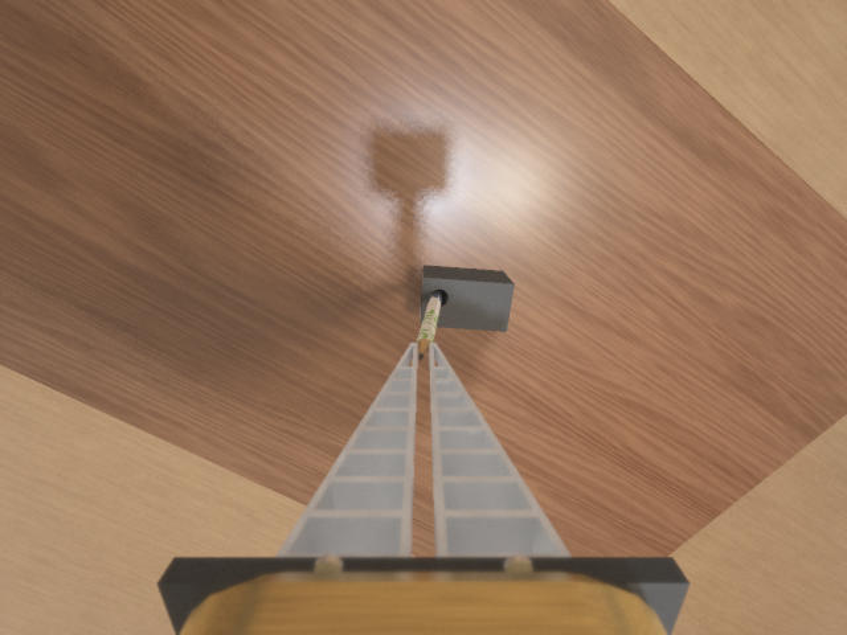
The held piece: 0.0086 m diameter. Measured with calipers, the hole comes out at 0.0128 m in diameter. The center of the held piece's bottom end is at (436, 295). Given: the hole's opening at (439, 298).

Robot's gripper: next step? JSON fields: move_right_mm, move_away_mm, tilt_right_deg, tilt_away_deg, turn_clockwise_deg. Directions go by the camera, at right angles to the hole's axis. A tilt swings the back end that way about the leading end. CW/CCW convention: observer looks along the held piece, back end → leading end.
{"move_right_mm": 1.9, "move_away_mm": 2.2, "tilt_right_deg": 6, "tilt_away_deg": 2, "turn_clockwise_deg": 0}
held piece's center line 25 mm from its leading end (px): (433, 306)
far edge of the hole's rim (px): (440, 306)
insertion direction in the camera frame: [0.00, -0.35, 0.94]
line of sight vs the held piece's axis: 17 deg
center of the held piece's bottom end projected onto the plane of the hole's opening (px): (436, 295)
